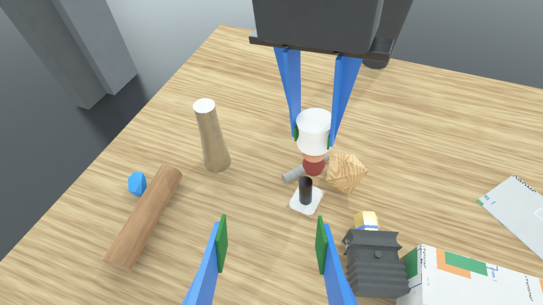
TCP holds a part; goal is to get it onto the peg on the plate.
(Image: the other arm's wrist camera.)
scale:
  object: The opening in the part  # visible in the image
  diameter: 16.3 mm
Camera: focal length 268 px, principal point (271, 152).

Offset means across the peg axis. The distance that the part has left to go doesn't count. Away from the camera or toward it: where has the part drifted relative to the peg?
Away from it
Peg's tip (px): (305, 181)
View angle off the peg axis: 34°
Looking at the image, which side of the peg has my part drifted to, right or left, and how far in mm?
Right, 8.4 mm
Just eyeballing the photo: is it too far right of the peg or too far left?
It's too far right.
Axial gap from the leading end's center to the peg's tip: 6.8 mm
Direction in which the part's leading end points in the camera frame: [0.10, 0.65, 0.75]
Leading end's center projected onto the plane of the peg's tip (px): (313, 172)
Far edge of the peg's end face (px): (305, 176)
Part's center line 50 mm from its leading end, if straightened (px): (314, 137)
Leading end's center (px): (313, 169)
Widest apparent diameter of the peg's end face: 14 px
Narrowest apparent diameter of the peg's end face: 12 px
